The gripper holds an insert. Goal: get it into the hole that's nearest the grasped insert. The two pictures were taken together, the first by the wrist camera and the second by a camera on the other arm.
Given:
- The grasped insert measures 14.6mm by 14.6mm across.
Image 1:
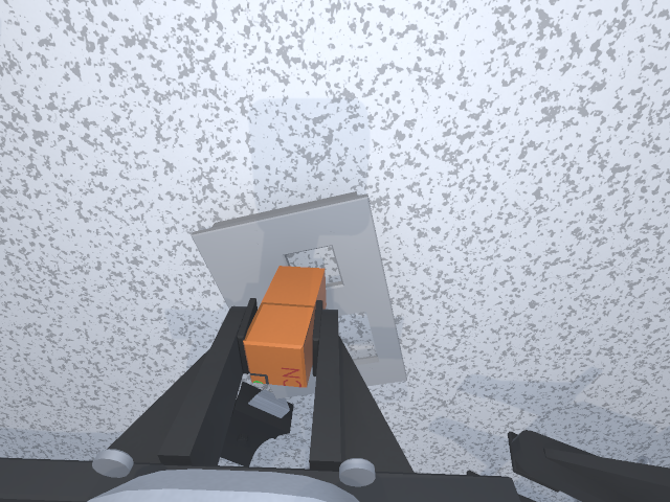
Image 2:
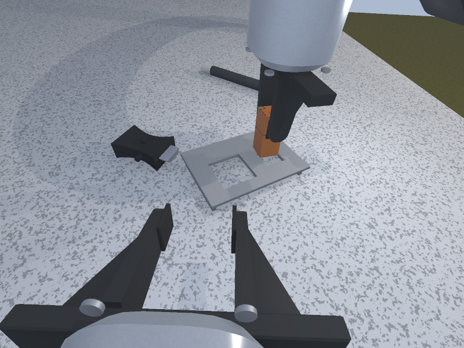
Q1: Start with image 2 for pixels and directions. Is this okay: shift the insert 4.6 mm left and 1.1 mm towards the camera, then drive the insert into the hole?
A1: No. That move goes the wrong way. Tilt the insert's tail end 2° right and 6° towards the camera, pivoting on its tip. Twist it 13° counterclockwise, as seen from its tail end. Shift the insert 4.6 mm right and 1.1 mm towards the camera. Then guide it straight in.

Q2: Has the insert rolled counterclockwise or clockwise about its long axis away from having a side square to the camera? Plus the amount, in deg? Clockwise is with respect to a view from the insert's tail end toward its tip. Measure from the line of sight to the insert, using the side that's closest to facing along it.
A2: counterclockwise, 28°

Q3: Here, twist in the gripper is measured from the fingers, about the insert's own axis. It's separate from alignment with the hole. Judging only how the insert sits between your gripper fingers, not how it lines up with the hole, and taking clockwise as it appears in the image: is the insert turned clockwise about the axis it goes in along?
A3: No

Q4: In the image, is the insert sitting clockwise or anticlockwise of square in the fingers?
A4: anticlockwise
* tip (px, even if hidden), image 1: [303, 284]
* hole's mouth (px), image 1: [313, 271]
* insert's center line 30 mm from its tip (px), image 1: [279, 355]
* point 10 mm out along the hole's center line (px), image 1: [311, 290]
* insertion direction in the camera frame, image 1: [0.02, -0.52, 0.85]
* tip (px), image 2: [264, 151]
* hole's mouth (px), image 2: [270, 156]
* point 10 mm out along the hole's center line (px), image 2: [272, 146]
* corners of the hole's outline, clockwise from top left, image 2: [256, 153], [272, 147], [284, 159], [267, 165]
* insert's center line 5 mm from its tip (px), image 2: [265, 146]
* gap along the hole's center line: 2.8 mm
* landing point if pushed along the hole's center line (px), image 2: [264, 154]
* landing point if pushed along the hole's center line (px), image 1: [304, 279]

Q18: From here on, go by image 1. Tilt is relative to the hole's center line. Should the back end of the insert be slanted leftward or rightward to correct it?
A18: It should be slanted rightward.
